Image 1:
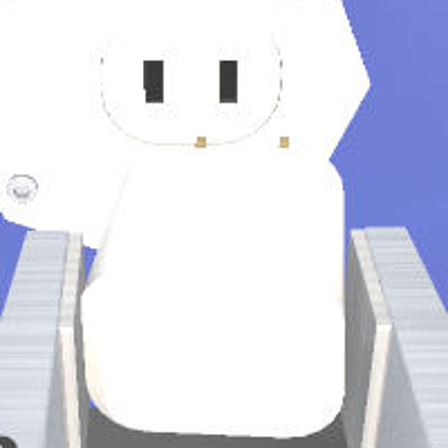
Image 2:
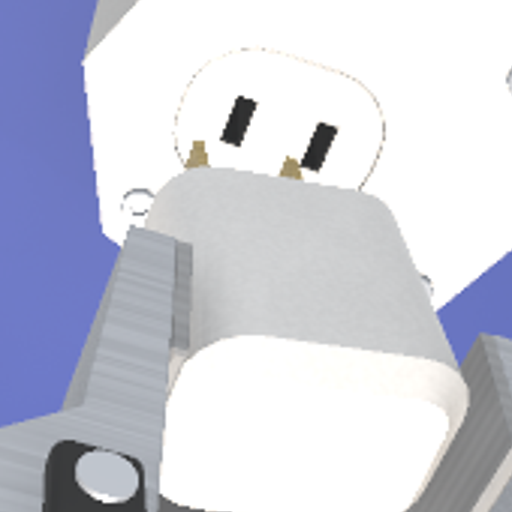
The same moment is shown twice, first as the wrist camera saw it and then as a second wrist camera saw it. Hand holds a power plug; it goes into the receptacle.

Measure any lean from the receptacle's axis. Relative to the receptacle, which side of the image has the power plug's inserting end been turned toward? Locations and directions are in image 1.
Right
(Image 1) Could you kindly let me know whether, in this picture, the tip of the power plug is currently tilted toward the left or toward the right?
The tip is tilted toward the right.
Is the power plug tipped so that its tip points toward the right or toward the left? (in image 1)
Its tip points toward the right.
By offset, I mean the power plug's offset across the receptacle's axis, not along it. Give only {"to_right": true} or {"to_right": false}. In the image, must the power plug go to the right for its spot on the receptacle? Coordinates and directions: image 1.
{"to_right": false}
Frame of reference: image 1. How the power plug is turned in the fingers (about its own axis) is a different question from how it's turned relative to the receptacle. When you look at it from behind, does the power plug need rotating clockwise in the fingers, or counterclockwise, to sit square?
clockwise
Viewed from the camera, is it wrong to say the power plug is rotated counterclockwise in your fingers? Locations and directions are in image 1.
No
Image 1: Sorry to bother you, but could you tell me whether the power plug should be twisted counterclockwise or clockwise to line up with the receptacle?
Clockwise
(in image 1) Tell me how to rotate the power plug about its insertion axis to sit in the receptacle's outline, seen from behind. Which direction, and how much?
Clockwise, 4 degrees
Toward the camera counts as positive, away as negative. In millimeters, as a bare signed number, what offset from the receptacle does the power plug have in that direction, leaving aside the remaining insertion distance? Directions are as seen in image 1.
-4
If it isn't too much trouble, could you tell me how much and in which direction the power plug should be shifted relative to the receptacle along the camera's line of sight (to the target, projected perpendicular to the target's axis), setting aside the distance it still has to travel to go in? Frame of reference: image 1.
4 mm toward the camera
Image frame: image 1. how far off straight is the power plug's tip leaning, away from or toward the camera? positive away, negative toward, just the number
+3°
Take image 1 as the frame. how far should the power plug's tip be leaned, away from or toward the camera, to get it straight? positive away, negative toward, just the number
-3°
